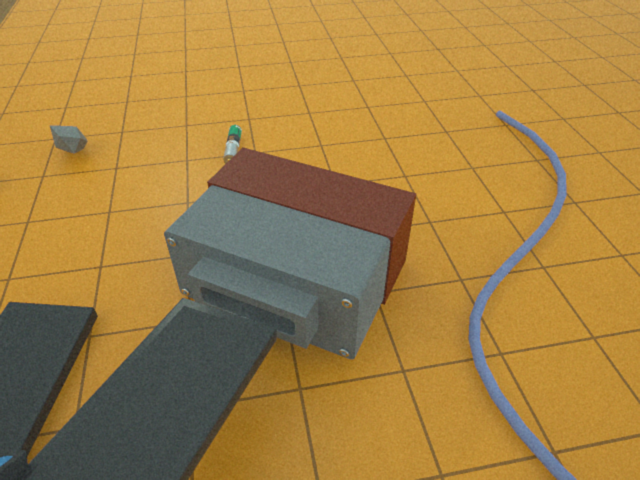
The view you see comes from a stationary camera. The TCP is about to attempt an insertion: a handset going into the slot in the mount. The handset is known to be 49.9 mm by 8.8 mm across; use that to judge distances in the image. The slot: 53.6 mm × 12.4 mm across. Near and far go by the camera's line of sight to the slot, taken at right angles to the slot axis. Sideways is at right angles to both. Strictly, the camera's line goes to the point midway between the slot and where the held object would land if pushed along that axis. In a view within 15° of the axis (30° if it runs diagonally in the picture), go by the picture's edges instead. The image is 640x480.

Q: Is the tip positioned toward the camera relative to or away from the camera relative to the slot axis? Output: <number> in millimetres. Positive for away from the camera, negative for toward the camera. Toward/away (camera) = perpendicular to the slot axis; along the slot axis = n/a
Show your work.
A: Tip at (228, 318), slot at (246, 311)
Gap along the axis ≈ 12.4 mm
Pushed straight in, it lands at (242, 300)
Its miss has a component of 6.7 px toward the camera
Scale that way ≈ 1.06 px/mm
Offset = 6.7 / 1.06 = 6.3 mm
So: -6.3

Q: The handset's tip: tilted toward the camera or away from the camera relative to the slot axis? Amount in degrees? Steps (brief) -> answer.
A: If it were straight, the handset would be seen about 61° from end-on
It's seen about 52° from end-on
Its rear end leans 61 - 52 = 9° toward the camera, so its tip points away from the camera
So: Away, 9°
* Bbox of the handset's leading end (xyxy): [183, 297, 275, 339]
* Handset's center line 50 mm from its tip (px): (165, 399)
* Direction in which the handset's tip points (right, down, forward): [0.36, -0.52, 0.77]
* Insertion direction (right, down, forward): [0.42, -0.62, 0.66]
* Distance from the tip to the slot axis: 8.0 mm
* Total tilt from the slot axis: 9°
